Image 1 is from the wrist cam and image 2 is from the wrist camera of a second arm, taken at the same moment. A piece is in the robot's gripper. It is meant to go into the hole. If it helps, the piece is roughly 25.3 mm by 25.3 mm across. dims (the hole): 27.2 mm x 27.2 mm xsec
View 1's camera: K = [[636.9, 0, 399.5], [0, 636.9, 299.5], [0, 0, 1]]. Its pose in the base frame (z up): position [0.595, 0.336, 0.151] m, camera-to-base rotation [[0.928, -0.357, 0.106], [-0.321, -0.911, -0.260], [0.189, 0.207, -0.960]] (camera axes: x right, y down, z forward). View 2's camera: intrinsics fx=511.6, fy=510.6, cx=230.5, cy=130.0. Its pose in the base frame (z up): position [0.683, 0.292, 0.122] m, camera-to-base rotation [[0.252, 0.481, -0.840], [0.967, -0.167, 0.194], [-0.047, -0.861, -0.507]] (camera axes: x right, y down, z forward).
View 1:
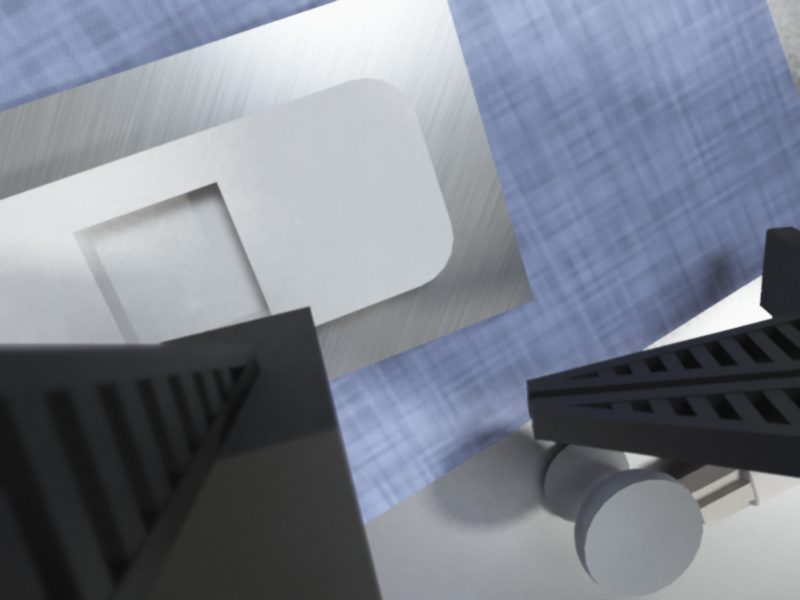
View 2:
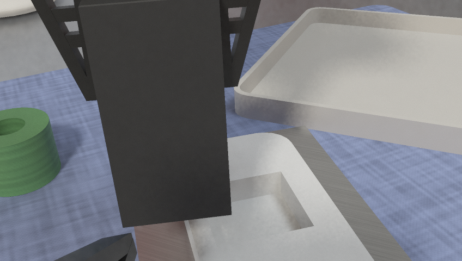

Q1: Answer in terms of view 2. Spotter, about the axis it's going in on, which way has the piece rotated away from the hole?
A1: Clockwise
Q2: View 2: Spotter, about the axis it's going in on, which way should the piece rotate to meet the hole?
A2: Counterclockwise
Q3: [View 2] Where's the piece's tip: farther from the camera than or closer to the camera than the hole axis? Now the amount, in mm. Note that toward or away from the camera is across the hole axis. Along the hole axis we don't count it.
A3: closer, 11.3 mm
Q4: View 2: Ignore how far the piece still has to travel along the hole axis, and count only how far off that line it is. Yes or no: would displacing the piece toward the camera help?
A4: No
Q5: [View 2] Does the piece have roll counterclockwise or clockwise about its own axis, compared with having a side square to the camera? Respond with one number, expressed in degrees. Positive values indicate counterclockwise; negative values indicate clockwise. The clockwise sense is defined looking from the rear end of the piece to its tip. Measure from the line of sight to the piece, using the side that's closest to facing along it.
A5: -2.4
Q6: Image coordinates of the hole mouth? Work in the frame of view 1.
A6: (176, 275)
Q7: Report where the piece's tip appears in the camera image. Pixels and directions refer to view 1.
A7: (255, 391)
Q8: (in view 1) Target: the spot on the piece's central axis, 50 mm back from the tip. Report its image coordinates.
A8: (240, 567)
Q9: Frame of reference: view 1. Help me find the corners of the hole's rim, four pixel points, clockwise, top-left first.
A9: (72, 232), (216, 181), (271, 314), (136, 366)
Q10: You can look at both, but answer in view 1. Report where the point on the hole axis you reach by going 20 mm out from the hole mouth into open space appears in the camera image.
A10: (157, 296)
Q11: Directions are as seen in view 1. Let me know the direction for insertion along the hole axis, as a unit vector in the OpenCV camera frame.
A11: [-0.19, -0.21, 0.96]
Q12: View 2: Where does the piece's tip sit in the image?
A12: (176, 189)
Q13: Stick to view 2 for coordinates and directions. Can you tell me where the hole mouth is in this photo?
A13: (251, 205)
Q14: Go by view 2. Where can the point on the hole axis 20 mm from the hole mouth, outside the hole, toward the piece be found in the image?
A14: (250, 147)
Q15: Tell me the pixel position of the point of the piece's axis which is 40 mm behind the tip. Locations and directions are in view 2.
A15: (157, 39)
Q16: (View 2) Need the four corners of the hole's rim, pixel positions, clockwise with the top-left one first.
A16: (196, 187), (280, 171), (314, 226), (217, 247)
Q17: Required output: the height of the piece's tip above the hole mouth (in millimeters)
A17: 16.4 mm
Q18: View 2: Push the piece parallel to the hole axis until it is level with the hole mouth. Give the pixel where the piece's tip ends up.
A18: (182, 238)
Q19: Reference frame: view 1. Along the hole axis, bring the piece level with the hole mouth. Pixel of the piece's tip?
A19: (257, 363)
